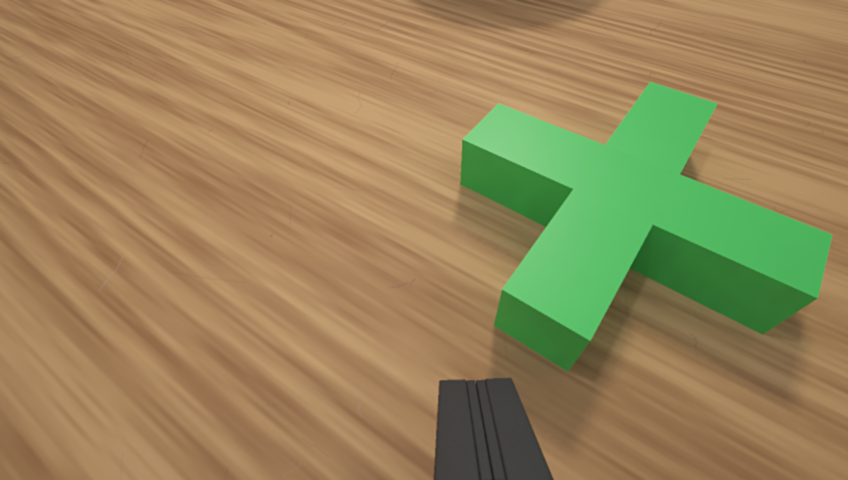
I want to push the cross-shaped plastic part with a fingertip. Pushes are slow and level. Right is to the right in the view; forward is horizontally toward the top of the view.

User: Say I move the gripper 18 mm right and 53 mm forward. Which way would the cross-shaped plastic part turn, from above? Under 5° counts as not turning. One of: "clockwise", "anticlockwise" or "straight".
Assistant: clockwise

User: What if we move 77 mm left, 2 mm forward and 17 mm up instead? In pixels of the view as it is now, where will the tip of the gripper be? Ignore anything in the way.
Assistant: (156, 372)
